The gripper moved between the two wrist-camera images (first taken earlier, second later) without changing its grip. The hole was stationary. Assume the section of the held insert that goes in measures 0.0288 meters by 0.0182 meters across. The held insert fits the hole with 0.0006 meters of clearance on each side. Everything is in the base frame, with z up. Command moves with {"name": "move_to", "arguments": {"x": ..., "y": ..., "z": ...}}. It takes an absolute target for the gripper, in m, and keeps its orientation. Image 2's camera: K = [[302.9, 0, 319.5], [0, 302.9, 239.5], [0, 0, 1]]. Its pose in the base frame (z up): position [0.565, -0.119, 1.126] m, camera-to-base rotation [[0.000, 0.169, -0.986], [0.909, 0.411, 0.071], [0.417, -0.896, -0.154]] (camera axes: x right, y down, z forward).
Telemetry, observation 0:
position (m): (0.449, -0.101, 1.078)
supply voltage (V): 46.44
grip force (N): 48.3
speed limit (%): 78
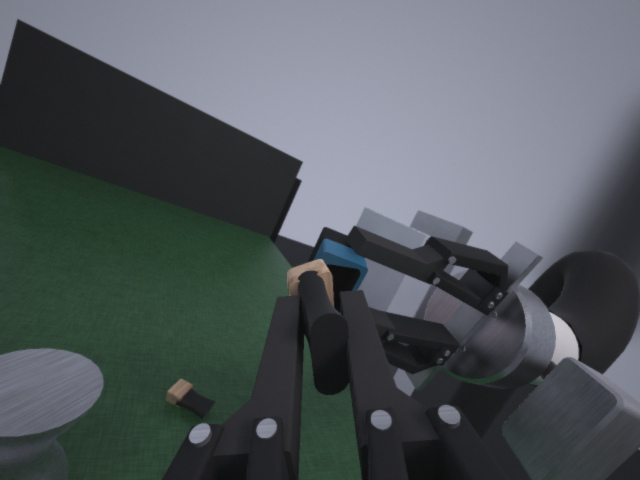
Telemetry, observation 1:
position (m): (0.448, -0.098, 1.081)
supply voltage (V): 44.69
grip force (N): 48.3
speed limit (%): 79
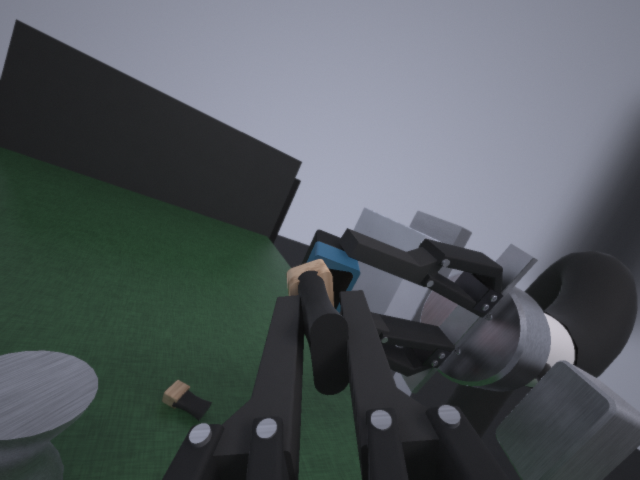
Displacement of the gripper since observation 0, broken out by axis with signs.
(-0.001, 0.003, 0.003)
